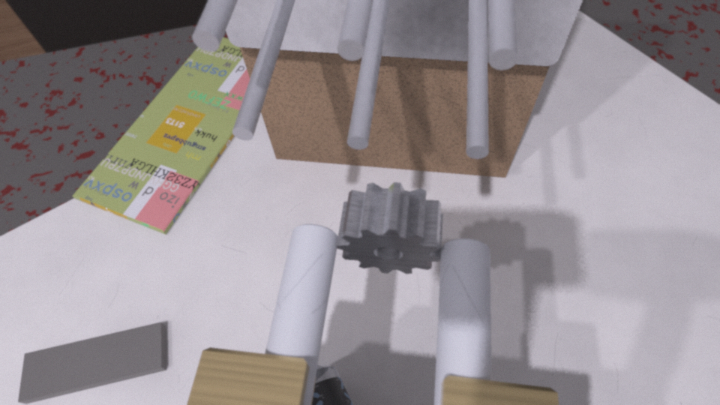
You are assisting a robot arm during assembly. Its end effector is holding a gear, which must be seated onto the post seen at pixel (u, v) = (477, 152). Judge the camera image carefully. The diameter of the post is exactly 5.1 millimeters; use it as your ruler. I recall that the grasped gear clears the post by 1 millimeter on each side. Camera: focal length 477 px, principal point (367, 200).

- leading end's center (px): (393, 209)
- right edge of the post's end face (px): (488, 152)
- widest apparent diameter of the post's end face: 22 px
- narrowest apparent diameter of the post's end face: 13 px
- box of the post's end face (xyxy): [466, 145, 488, 158]
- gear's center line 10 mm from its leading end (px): (389, 244)
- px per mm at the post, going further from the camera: 2.6
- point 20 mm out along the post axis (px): (477, 227)
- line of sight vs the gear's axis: 60 degrees
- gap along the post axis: 8.7 mm
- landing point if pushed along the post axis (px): (396, 180)
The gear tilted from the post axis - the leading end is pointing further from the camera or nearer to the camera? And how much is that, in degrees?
0 degrees
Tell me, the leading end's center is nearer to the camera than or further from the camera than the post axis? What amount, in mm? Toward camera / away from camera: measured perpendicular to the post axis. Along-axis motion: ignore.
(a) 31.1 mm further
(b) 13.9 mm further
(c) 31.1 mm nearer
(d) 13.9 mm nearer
b
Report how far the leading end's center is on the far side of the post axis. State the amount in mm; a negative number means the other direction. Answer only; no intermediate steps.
13.9
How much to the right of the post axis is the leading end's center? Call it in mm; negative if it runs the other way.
-19.5
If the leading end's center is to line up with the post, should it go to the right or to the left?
right
